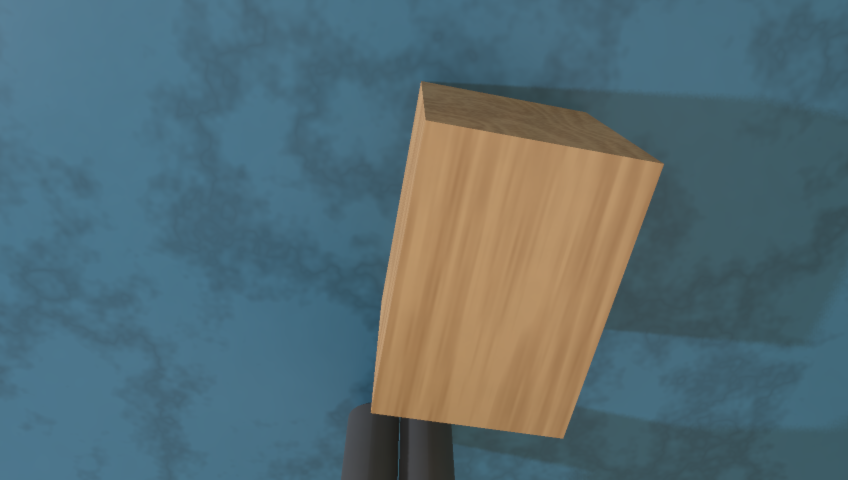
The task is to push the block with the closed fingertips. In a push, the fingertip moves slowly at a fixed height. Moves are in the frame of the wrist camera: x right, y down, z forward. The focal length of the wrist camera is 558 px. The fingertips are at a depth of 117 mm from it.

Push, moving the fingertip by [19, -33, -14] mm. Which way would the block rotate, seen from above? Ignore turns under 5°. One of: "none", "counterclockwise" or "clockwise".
counterclockwise
